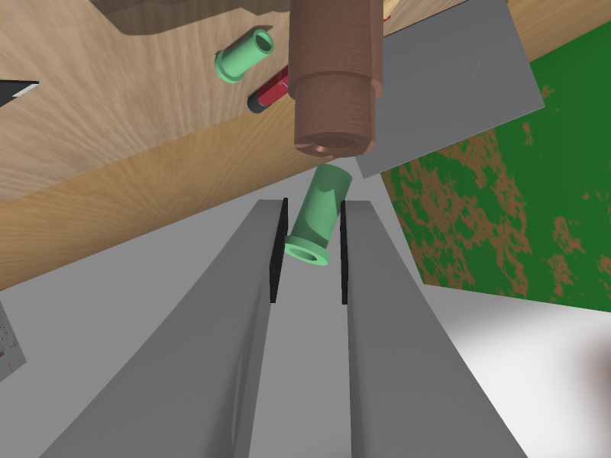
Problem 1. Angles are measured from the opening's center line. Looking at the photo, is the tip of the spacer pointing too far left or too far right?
It's pointing too far right.

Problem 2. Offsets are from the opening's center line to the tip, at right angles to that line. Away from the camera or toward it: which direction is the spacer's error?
Toward the camera.

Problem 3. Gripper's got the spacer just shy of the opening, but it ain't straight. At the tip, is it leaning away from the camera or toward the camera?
Away

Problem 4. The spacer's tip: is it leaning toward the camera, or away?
away
